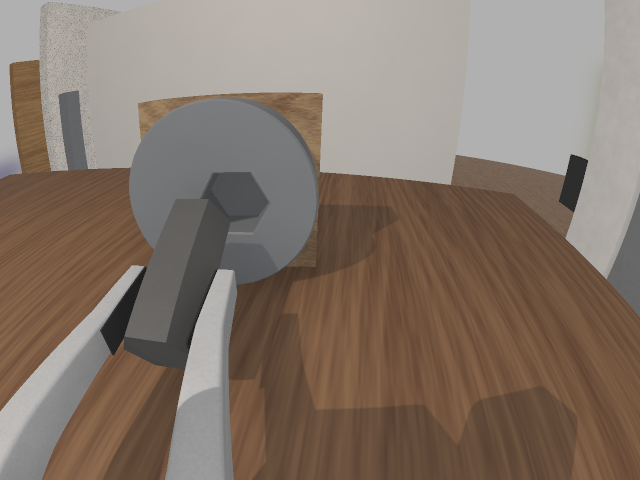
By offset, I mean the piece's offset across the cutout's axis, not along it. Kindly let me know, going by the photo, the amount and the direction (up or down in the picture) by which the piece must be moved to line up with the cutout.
Up, 1.4 mm
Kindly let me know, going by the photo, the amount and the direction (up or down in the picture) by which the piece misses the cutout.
Down, 1.4 mm
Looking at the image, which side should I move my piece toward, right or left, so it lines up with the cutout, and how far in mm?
Right, 12.0 mm
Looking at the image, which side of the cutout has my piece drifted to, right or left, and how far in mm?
Left, 12.0 mm
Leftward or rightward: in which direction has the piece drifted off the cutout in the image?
Leftward
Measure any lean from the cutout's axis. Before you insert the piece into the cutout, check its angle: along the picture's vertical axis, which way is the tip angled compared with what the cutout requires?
Up
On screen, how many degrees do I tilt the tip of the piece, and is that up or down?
21°, down
